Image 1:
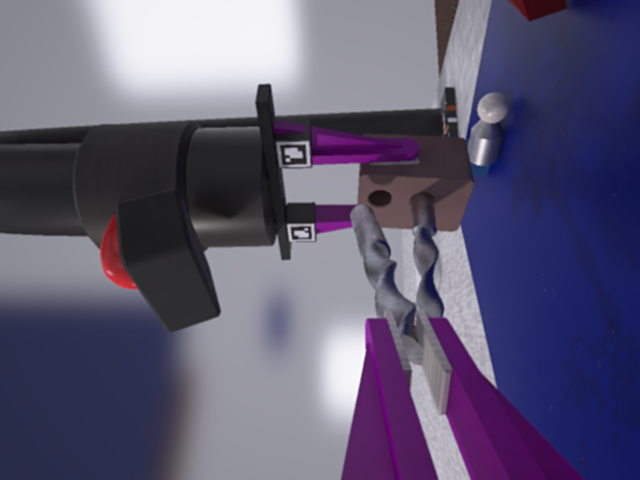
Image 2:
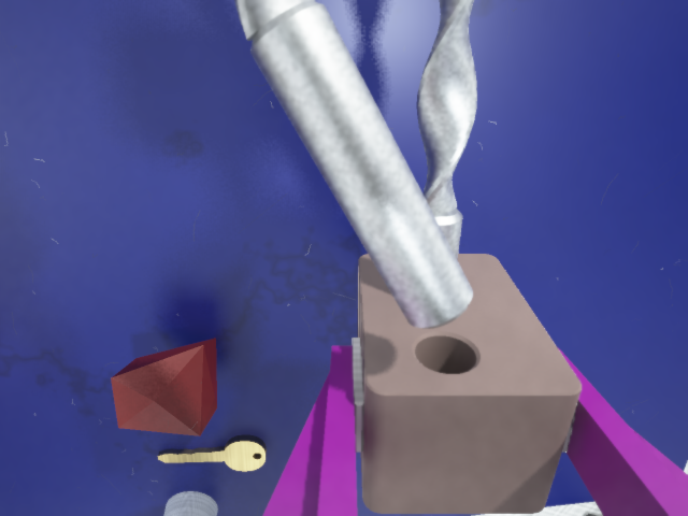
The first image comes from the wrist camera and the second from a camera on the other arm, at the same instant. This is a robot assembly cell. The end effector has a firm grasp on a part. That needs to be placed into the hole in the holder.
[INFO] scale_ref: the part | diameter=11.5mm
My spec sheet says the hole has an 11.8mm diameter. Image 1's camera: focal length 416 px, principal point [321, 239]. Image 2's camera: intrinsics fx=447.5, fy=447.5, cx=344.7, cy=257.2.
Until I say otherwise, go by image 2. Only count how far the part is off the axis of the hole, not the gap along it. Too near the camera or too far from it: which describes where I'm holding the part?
Too near the camera.

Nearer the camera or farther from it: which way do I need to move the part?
Farther from it.

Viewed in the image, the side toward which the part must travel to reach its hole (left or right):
Right

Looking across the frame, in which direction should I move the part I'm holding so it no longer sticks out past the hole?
To the right.

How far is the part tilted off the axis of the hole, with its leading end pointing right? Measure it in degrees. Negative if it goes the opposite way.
+31

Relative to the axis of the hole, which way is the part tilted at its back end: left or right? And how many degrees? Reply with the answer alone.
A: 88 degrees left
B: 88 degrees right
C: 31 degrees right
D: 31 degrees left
D
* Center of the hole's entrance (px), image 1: [380, 199]
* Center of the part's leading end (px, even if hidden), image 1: [362, 215]
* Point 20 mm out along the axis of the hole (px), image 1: [379, 228]
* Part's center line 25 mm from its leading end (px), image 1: [368, 232]
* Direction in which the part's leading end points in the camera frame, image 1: [-0.02, -0.36, 0.93]
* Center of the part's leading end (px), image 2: [442, 310]
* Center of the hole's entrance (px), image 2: [445, 351]
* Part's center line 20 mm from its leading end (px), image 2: [384, 204]
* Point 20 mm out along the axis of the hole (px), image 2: [457, 260]
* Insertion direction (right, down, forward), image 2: [0.00, 0.89, 0.45]
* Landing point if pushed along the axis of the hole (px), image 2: [433, 383]
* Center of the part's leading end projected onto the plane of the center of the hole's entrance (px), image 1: [363, 192]

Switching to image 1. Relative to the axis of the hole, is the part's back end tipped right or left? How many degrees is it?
8 degrees right
